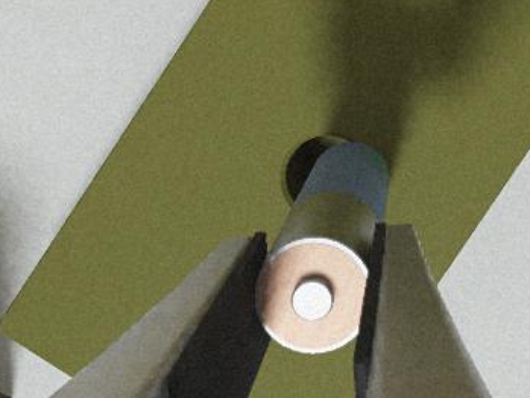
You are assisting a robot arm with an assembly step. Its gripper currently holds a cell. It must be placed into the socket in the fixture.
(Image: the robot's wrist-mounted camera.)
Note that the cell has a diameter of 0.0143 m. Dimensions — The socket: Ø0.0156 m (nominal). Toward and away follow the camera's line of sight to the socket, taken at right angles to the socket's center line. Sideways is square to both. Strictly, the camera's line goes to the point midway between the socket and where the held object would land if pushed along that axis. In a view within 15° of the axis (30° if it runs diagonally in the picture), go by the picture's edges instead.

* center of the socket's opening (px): (326, 178)
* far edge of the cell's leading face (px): (332, 213)
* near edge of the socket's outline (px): (346, 141)
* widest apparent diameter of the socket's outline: 85 px
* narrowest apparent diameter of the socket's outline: 83 px
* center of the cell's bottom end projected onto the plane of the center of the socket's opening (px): (350, 179)
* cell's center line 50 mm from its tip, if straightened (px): (295, 296)
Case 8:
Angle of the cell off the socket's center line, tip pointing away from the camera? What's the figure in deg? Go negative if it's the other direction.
1.2
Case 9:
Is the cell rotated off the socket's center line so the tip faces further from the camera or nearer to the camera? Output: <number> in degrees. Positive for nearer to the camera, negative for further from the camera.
-1.2
